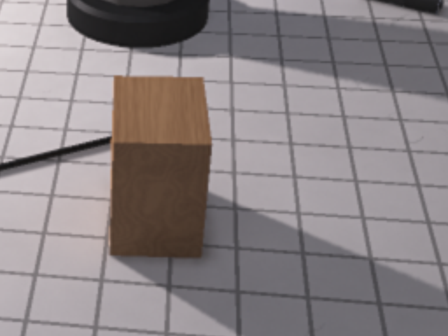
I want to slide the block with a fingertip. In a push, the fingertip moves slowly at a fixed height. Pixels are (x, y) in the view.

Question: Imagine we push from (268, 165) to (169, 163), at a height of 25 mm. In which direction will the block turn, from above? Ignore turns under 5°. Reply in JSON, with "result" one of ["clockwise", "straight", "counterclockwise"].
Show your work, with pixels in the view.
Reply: In the view, it goes mostly left.
The center of mass is at (156, 165). Projected to the push's height, it's at (156, 176).
The push's line passes above the center of mass.
Pushing left, above the center of mass, turns it counterclockwise.
Answer: {"result": "counterclockwise"}
